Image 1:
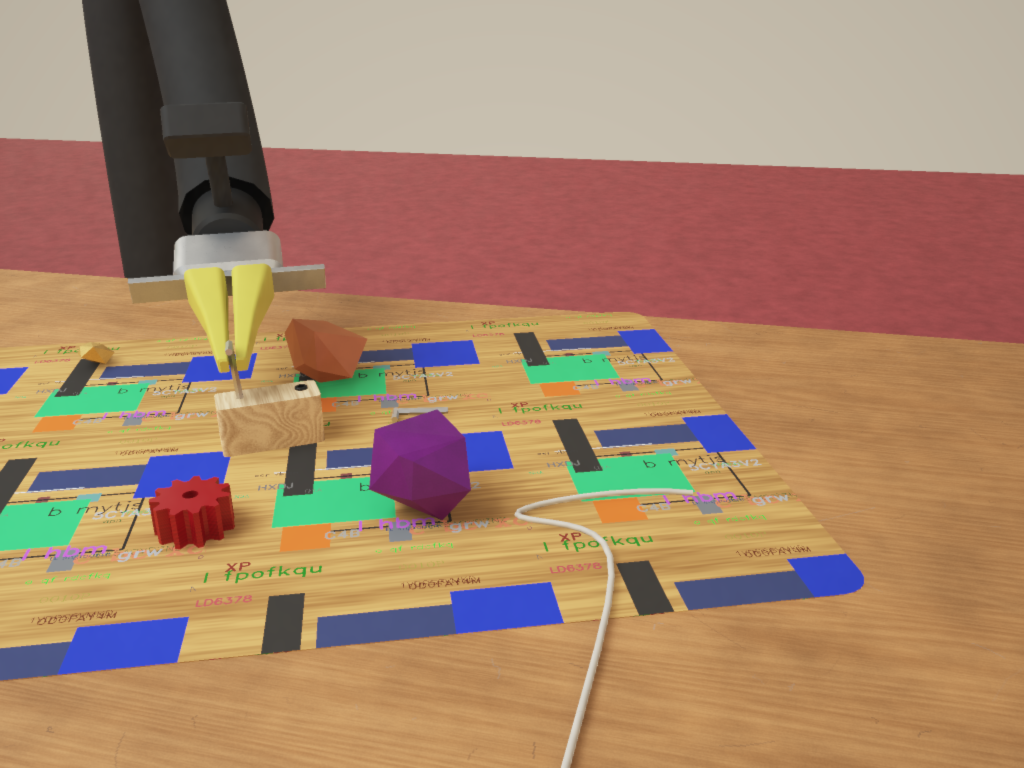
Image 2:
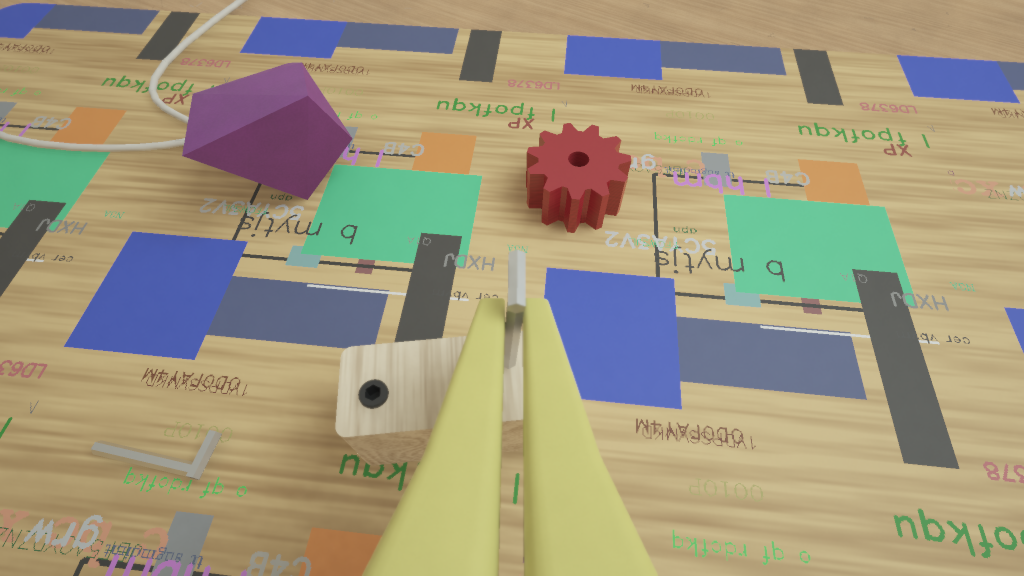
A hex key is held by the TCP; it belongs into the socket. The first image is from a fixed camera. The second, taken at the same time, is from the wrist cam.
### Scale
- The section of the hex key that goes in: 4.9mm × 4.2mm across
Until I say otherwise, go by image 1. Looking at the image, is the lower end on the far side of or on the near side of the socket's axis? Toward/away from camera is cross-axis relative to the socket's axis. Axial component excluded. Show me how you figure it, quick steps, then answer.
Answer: Image 1: lower end at (240, 397), socket at (301, 386)
Image 2: lower end at (508, 362), socket at (372, 392)
Let g be the gap along the axis, d the offset away from image 1's camera, and s the offset to the right in image 1
s ≈ -40.0 mm
In image 1 it looks -3.7 mm out along the axis: 0.92 g + 0.38 d + 0.01 s = -3.7
In image 2 it looks -14.8 mm out along the axis: 0.42 g - 0.73 d + 0.54 s = -14.8
Solving: g = 0.2 mm, d = -9.2 mm
Final answer: near side
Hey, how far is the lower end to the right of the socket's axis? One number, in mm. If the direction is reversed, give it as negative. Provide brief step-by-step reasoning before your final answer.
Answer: Lower end at (240, 397), socket at (301, 386)
Gap along the axis ≈ 0.3 mm
Pushed straight in, it lands at (240, 398)
Its miss has a component of 61.9 px left
Scale that way ≈ 1.55 px/mm
Offset = 61.9 / 1.55 = 39.9 mm
Final answer: -39.9
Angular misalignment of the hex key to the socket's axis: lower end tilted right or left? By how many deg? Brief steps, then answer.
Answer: Lower end at (240, 397)
30 mm back along its center line: (231, 355)
If it were straight, that would be at (234, 355)
The difference has a component of 3.0 px left
At about 1.61 px/mm, that's 3.0 / 1.61 = 1.9 mm
Its top leans asin(1.9 / 30) = 4° that way, so its lower end points right
Final answer: 4° right
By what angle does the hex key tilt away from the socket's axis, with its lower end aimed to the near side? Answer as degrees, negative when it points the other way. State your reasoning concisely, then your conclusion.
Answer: Lower end at (240, 397)
30 mm back along its center line: (231, 355)
If it were straight, that would be at (234, 355)
The difference has a component of 0.0 px to the near side
At about 0.54 px/mm, that's 0.0 / 0.54 = 0.0 mm
Its top leans asin(0.0 / 30) = 0° that way
Final answer: 0
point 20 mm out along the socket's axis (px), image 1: (298, 358)
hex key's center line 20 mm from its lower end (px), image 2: (512, 332)
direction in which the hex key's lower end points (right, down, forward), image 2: [-0.06, 0.52, 0.85]
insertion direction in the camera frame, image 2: [0.01, 0.52, 0.85]
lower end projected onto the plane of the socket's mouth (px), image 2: (508, 362)
